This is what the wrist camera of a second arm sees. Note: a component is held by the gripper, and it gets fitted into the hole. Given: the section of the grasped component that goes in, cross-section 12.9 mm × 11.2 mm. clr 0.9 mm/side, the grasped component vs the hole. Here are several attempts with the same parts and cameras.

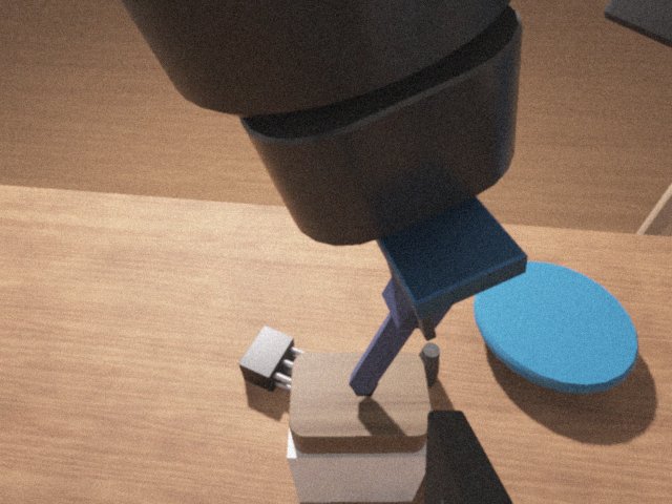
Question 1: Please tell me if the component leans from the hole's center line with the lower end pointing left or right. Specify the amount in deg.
Left, 18°
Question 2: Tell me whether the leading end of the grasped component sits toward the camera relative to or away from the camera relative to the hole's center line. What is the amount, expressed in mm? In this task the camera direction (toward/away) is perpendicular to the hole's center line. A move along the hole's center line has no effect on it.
Toward, 5 mm
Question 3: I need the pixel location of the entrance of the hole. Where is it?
(363, 383)
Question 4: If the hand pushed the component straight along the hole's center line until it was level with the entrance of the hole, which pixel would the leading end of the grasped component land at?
(359, 392)

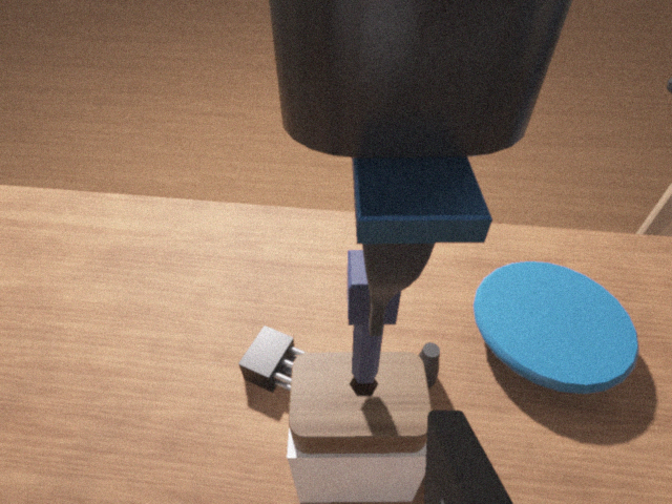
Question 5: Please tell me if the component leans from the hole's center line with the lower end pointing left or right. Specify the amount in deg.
0°
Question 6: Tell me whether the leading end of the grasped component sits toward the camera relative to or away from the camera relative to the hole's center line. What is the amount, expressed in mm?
0 mm
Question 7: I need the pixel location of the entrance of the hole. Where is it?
(363, 383)
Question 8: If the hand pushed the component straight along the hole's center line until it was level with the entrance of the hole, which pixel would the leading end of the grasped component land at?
(363, 383)
